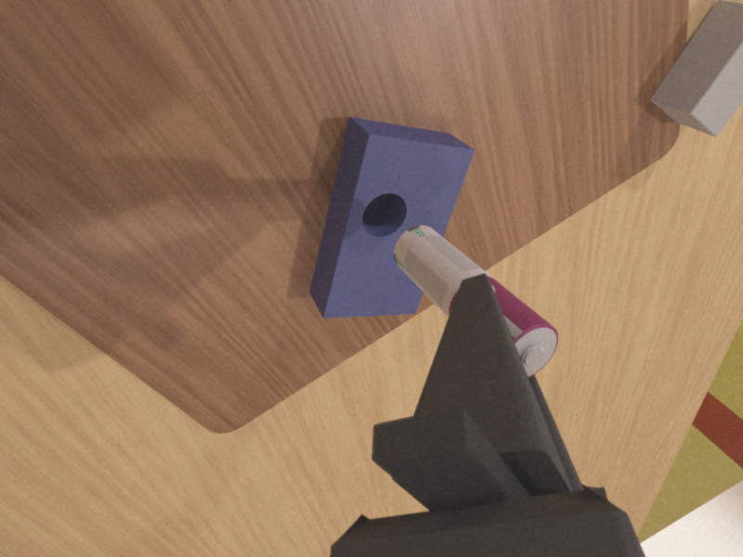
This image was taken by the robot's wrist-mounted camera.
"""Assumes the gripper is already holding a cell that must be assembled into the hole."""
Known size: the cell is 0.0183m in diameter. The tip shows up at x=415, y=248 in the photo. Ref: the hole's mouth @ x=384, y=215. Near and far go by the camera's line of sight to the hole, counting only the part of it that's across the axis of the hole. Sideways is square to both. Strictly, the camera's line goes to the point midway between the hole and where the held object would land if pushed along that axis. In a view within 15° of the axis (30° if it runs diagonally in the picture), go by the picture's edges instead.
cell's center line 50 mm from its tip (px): x=497, y=322
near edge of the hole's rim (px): x=371, y=201
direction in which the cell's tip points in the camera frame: [-0.42, -0.48, 0.77]
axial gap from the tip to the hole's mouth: 29.2 mm
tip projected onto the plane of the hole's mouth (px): x=382, y=212
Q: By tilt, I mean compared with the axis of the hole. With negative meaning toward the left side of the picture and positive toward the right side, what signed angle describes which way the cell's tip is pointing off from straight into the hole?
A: -3°
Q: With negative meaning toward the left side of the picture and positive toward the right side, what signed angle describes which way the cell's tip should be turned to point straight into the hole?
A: +3°
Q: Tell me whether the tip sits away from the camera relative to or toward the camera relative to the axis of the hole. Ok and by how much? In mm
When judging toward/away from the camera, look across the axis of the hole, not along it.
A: toward, 2.1 mm
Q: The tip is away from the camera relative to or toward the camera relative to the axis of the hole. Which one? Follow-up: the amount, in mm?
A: toward, 2.1 mm
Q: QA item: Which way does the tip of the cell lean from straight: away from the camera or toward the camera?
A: The tip leans 4° away from the camera.
